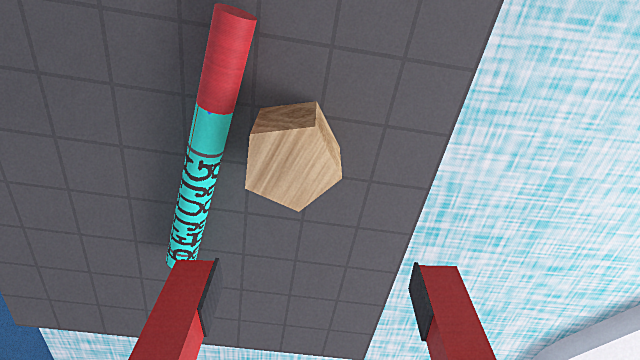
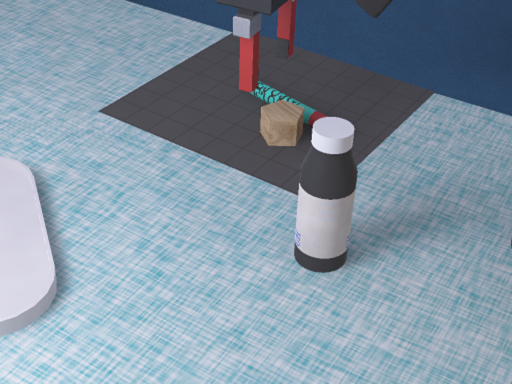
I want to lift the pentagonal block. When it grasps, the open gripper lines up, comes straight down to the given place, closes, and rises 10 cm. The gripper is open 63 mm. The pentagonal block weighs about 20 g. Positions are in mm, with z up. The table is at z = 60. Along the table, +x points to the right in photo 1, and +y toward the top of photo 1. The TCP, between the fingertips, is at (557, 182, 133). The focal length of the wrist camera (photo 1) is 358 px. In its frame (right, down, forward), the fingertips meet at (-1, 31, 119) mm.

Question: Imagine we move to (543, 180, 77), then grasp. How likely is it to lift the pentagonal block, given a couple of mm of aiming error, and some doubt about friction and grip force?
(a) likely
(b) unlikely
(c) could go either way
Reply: c
